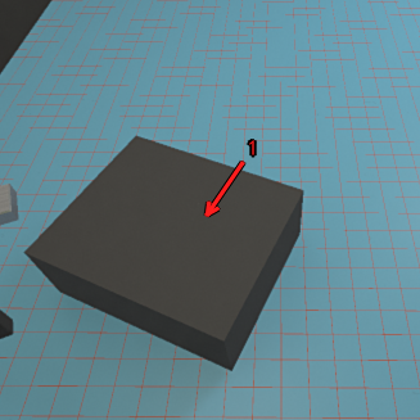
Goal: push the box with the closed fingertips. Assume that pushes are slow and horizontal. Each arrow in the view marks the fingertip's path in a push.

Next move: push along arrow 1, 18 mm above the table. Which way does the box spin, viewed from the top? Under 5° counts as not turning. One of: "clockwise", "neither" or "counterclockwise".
neither
